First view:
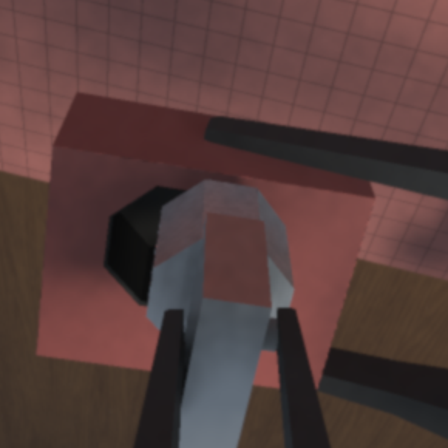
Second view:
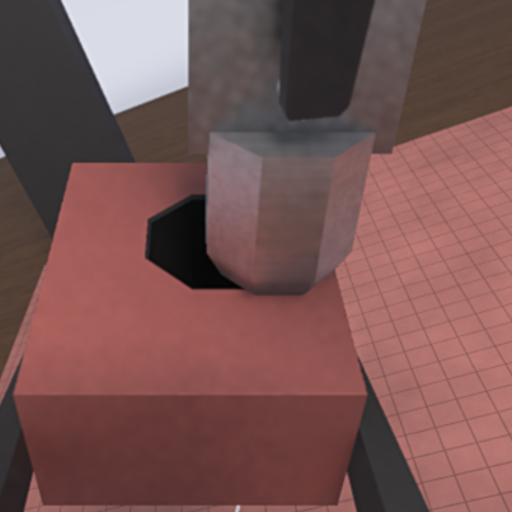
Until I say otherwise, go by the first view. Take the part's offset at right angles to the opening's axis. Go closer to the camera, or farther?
Farther.
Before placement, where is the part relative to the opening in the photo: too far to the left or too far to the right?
It's too far to the right.
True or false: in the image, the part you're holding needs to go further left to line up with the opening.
True
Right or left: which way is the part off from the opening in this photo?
It's off to the right.
